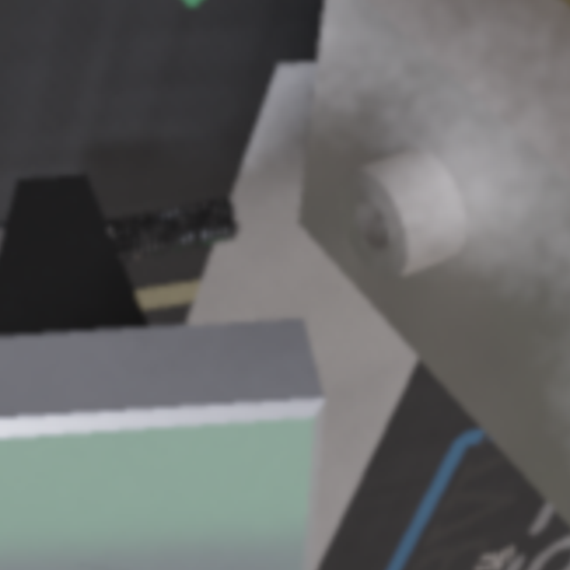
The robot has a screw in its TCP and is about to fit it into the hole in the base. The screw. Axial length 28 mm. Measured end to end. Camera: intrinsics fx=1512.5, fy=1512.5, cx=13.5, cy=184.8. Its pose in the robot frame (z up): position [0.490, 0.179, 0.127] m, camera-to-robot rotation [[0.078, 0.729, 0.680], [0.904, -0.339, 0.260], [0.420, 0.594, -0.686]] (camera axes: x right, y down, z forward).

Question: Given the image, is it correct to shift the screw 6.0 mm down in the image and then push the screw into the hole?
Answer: No. Swing the screw's rear end 8.6° down in the image and 3.8° towards the camera, pivoting on its tip. Then make that move, and push it straight in.
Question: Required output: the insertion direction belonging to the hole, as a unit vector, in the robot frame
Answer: [0.05, 1.00, 0.00]
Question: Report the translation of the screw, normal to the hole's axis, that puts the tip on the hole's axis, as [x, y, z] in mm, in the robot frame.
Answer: [3.6, -0.2, 4.8]
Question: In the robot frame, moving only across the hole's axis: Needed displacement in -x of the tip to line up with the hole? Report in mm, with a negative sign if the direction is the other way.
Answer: -3.6
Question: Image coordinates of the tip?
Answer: (231, 218)
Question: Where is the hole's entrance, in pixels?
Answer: (372, 224)
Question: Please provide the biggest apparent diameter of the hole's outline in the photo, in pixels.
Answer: 53 px
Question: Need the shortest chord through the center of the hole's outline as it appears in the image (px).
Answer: 26 px
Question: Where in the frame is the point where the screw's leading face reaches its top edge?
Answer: (226, 196)
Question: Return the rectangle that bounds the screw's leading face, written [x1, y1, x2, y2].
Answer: [222, 196, 239, 239]
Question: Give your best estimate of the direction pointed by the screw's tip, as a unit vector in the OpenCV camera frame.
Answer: [0.96, -0.17, 0.21]
